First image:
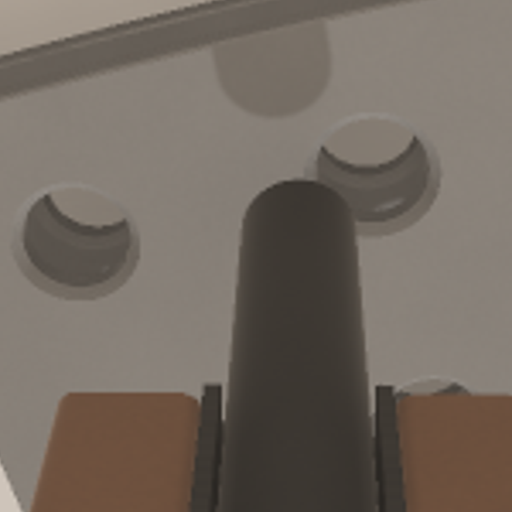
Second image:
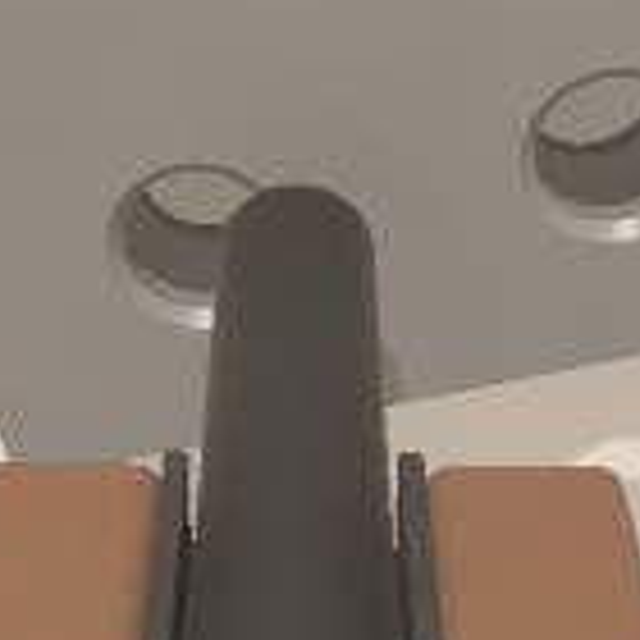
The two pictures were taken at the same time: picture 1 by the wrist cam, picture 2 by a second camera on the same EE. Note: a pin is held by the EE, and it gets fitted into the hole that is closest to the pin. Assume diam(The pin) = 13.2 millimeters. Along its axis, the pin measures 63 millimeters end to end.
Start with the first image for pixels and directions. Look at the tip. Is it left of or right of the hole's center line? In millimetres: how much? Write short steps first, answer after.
Tip at [298, 232], hole at [372, 175]
Gap along the axis ≈ 8.2 mm
Pushed straight in, it lands at [299, 201]
Its miss has a component of 75.0 px left
Scale that way ≈ 8.36 px/mm
Offset = 75.0 / 8.36 = 9.0 mm
=> left, 9.0 mm

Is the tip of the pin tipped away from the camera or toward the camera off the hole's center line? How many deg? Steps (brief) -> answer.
If it were straight, the pin would be seen about 26° from end-on
It's seen about 26° from end-on
Its tail end leans 26 - 26 = 0°
=> 0°

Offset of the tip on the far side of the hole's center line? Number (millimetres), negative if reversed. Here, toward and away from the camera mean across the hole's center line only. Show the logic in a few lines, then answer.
The first image: tip at [298, 232], hole at [372, 175]
The second image: tip at [296, 255], hole at [198, 247]
Let g be the gap along the axis, d the offset away from the first image's camera, and s the offset to the right in the first image
s ≈ -9.0 mm
In the first image it looks 5.5 mm out along the axis: 0.41 g + 0.91 d + 0.06 s = 5.5
In the second image it looks -0.3 mm out along the axis: 0.45 g - 0.88 d + 0.16 s = -0.3
Solving: g = 8.2 mm, d = 2.9 mm
=> 2.9
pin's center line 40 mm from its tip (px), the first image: [298, 427]
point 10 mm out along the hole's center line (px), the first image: [376, 211]
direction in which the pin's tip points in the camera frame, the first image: [-0.02, -0.53, 0.85]
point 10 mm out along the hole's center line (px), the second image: [192, 301]
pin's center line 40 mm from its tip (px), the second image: [293, 535]
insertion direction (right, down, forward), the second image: [-0.02, -0.54, 0.84]
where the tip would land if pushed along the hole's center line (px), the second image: [296, 212]
